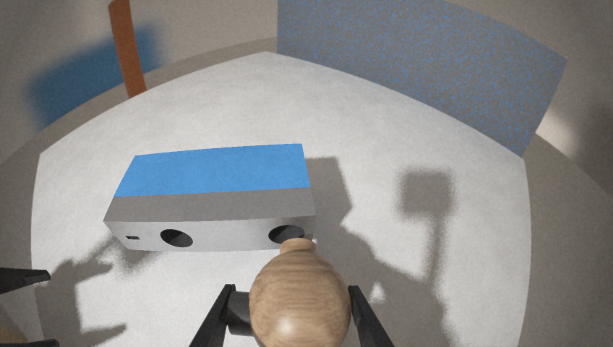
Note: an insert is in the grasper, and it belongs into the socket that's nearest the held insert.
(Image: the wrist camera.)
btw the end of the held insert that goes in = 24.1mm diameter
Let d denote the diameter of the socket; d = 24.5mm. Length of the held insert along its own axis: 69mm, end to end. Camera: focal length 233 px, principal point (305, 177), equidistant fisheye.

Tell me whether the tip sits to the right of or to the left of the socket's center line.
Right

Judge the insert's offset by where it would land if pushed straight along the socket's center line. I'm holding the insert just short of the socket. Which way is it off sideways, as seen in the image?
Right.

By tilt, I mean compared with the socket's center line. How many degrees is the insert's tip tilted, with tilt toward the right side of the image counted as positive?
6°

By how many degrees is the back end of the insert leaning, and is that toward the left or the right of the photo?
6°, toward the left.

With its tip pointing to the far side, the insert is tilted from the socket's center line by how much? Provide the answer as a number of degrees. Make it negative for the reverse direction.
1
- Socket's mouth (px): (286, 235)
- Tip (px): (298, 247)
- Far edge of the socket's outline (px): (287, 244)
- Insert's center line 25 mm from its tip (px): (298, 283)
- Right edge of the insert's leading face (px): (316, 246)
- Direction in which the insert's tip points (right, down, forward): [-0.03, -0.69, 0.73]
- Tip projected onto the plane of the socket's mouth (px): (296, 234)
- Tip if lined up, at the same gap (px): (287, 247)
